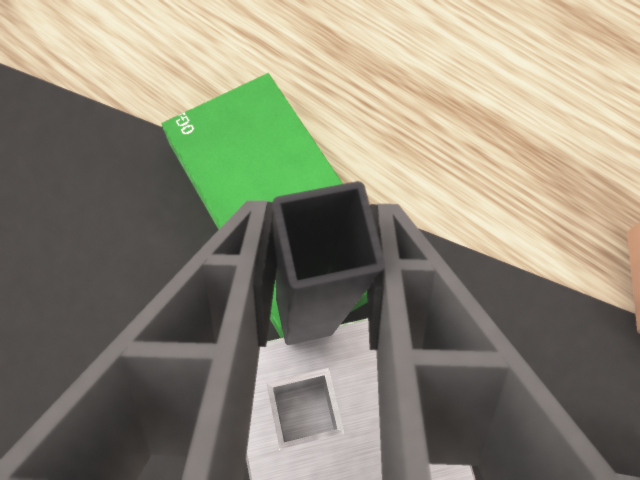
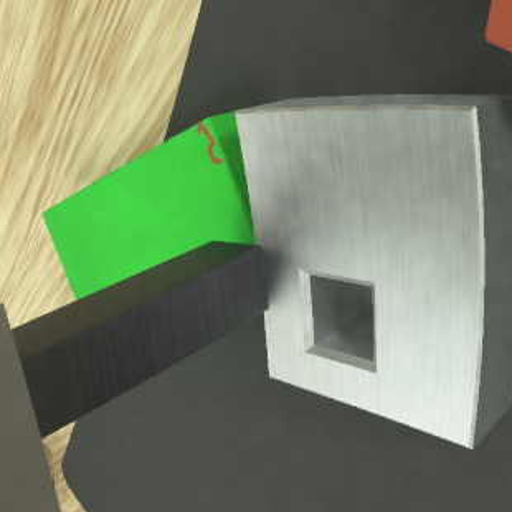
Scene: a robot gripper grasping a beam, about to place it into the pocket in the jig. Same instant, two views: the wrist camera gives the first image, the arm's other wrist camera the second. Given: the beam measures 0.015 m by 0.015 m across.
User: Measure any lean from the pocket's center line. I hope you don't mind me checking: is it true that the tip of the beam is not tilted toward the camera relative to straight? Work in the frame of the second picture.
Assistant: Yes
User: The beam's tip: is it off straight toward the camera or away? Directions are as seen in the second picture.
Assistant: Away, by 5.6°.
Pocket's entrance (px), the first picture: [304, 407]
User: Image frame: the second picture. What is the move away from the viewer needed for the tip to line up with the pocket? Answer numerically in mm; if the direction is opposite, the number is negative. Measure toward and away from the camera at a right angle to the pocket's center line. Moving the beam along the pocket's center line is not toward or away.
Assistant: -19.8
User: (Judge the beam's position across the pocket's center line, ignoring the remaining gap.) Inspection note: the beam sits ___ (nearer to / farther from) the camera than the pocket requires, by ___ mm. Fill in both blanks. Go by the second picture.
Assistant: Farther from, 19.8 mm
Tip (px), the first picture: [304, 316]
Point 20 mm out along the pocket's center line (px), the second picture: [277, 355]
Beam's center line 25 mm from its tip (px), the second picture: [167, 311]
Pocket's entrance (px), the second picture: [337, 319]
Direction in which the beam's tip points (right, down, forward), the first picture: [-0.06, 0.26, 0.96]
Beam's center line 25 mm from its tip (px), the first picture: [308, 302]
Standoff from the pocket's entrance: 1.0 mm
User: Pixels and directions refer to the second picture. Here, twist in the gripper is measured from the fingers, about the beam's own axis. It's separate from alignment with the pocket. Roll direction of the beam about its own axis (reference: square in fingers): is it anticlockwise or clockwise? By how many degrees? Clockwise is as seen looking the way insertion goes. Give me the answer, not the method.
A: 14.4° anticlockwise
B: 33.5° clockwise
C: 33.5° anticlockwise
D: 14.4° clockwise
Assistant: A
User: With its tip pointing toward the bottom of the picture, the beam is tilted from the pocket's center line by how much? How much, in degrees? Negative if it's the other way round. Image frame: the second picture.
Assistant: -2.0
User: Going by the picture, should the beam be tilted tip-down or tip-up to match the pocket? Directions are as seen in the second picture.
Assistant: tip-down
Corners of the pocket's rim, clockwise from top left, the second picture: [304, 276], [368, 289], [370, 364], [310, 347]
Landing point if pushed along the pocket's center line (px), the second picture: [242, 273]
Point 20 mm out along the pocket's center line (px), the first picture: [304, 400]
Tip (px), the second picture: [239, 274]
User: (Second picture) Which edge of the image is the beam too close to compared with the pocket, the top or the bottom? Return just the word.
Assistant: top
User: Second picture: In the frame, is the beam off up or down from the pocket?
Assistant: up
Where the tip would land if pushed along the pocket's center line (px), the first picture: [304, 316]
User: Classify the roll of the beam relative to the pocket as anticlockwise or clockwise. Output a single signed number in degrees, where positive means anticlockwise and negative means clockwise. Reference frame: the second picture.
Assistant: -0.4
